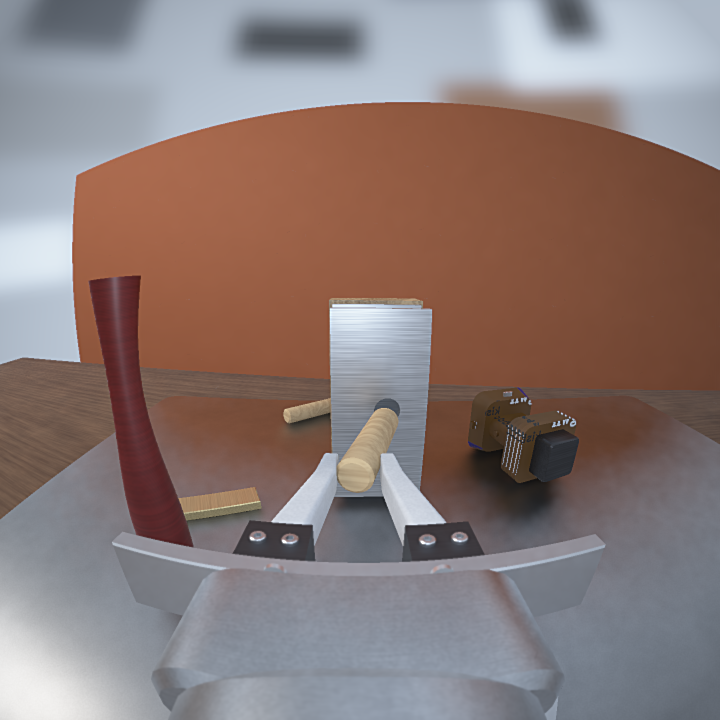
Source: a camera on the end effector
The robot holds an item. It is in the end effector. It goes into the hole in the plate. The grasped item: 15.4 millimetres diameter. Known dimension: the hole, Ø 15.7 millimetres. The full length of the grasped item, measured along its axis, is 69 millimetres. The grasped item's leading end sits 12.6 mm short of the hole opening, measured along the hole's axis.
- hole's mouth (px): [387, 410]
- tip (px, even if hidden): [385, 420]
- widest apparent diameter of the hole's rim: 26 px
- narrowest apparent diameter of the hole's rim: 24 px
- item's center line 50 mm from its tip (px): [365, 457]
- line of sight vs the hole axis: 22.5°
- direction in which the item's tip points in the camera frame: [0.24, -0.15, 0.96]
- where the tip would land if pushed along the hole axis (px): [383, 411]
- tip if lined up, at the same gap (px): [389, 418]
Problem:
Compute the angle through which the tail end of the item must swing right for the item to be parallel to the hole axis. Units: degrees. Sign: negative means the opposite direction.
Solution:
14.0
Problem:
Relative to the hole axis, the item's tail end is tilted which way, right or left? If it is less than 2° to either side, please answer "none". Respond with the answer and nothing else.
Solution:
left
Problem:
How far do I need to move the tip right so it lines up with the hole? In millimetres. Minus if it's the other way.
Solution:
3
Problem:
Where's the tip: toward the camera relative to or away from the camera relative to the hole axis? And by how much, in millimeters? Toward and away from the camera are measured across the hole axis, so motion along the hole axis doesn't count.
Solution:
0 mm
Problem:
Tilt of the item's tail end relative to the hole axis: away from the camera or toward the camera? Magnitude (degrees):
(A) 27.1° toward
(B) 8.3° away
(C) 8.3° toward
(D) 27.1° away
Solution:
C
